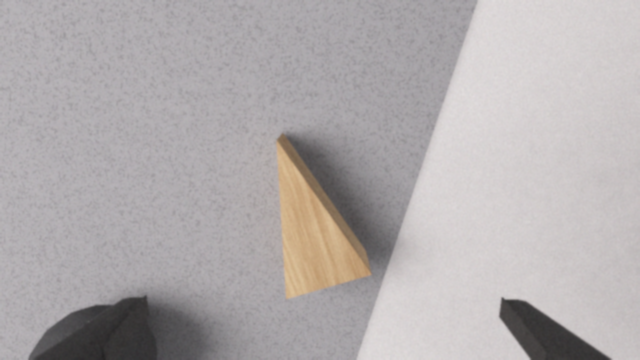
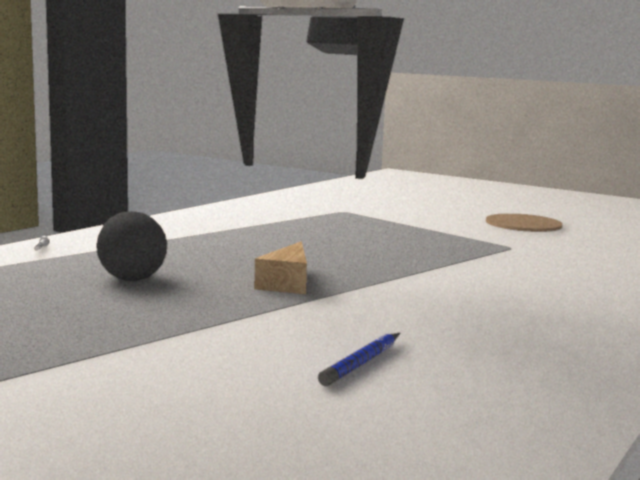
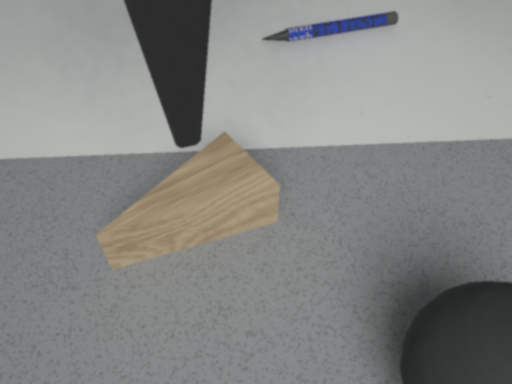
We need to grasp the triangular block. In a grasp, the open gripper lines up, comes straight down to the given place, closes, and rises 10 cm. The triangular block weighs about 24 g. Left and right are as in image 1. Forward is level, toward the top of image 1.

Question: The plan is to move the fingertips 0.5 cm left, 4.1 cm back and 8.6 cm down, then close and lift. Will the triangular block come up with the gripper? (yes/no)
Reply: no
